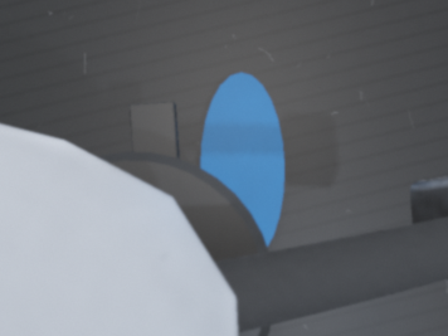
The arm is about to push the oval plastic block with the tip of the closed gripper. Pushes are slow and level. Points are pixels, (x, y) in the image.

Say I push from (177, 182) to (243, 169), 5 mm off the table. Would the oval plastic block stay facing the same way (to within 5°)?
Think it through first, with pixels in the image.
In the image, it goes mostly right.
The center of mass is at (242, 169).
The push's line passes through the center of mass.
Pushing right, through the center of mass, slides it with almost no turn.
Answer: Yes.
